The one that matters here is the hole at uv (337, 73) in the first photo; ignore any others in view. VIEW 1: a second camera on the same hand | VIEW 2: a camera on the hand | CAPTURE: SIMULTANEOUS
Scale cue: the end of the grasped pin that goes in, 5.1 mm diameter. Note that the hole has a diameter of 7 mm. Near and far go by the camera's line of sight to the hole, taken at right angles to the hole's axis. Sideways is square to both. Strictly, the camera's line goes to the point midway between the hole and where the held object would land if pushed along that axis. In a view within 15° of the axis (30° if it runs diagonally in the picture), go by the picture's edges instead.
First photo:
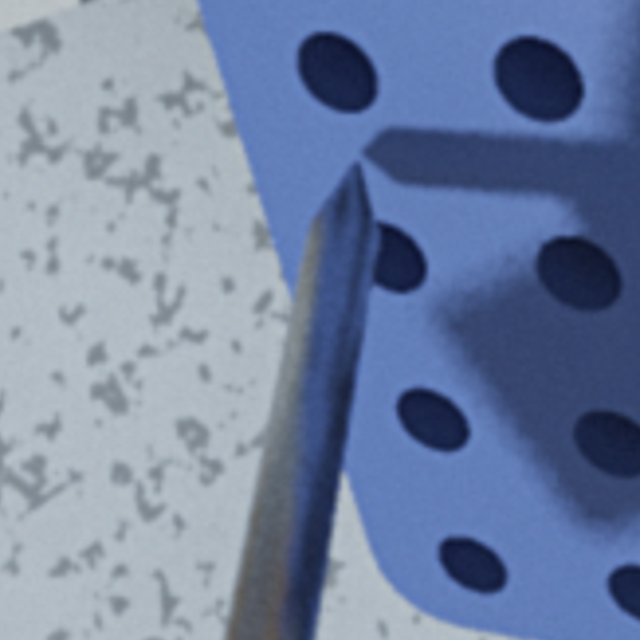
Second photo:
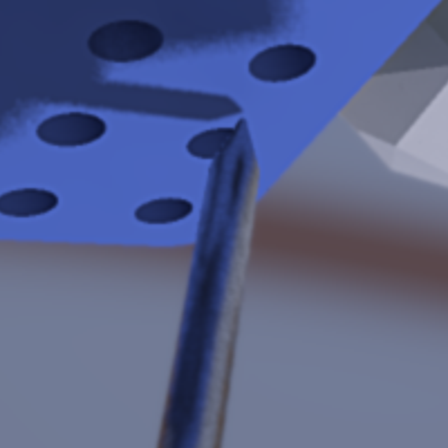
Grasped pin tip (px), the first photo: (356, 164)
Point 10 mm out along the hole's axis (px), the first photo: (265, 142)
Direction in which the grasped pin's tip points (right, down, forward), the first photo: [0.00, -0.63, 0.78]
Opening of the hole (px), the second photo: (218, 143)
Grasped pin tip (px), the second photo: (242, 120)
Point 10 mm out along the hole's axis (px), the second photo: (229, 225)
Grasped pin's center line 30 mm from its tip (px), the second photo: (204, 354)
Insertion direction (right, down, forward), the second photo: [-0.20, -0.83, 0.52]
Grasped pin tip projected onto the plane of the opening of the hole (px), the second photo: (241, 110)
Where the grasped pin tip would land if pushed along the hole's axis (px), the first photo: (364, 156)
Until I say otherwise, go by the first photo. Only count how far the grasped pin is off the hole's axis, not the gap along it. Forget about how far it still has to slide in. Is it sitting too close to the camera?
No
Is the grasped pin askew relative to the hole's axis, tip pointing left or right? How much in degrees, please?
Left, 21°
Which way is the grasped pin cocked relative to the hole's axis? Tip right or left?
Left
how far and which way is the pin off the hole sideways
6 mm right
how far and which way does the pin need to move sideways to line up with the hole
6 mm left
